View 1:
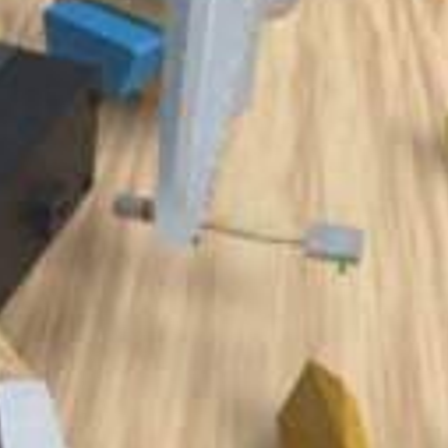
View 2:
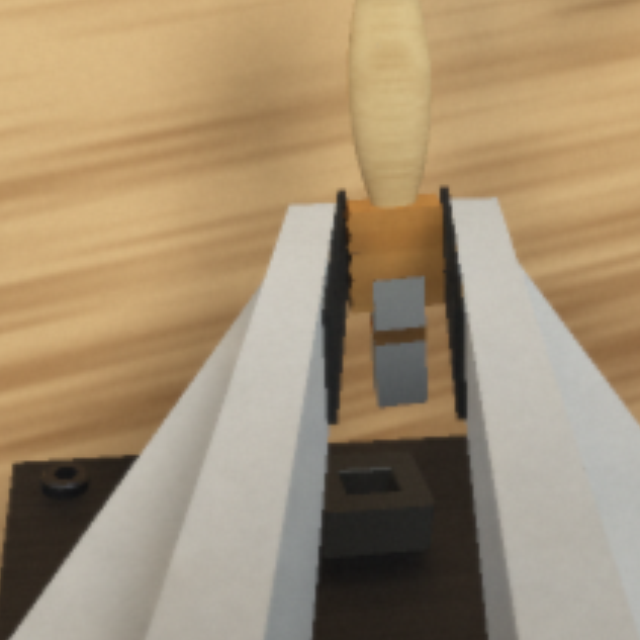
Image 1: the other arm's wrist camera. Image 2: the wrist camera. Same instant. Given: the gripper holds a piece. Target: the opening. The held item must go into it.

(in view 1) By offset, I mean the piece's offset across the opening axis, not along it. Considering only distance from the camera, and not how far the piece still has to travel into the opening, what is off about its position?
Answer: It is too close to the camera
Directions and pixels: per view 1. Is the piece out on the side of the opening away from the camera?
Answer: No
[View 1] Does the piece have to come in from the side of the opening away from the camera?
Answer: No
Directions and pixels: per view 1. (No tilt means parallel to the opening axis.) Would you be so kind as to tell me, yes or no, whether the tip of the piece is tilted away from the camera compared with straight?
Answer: No
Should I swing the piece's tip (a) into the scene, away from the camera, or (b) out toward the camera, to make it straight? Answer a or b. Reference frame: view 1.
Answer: a
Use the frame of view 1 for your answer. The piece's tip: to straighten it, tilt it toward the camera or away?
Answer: Away, by 5°.
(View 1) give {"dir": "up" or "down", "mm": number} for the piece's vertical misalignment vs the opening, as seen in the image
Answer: {"dir": "up", "mm": 5.0}
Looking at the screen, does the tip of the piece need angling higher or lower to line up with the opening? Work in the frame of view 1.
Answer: Higher
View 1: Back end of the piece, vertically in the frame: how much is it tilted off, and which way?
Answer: 6°, up
